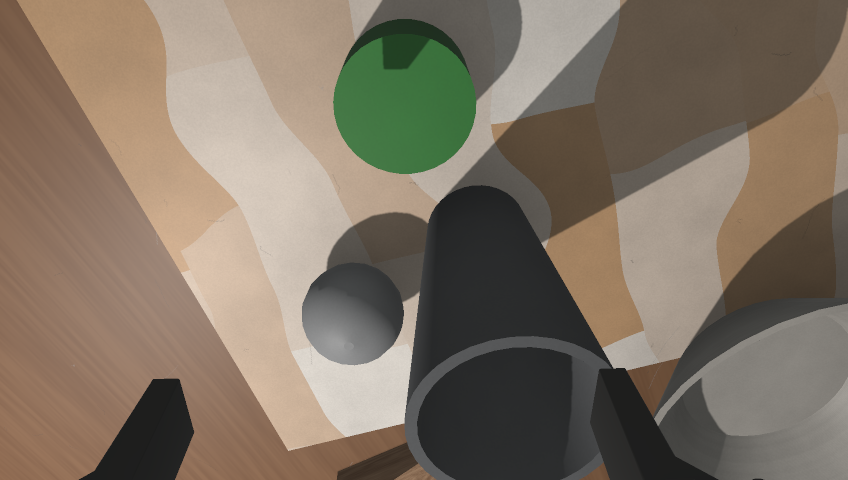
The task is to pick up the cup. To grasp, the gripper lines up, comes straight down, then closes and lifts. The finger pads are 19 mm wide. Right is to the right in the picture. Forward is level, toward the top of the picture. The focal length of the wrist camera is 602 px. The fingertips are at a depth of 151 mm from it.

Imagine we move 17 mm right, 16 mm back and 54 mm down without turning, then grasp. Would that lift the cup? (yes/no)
yes

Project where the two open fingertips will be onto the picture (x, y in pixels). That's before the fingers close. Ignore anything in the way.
(298, 323) and (595, 316)

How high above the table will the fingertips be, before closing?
65 mm

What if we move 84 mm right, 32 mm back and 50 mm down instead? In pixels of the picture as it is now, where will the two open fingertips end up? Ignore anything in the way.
(492, 366) and (781, 359)

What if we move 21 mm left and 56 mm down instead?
(178, 282) and (486, 276)
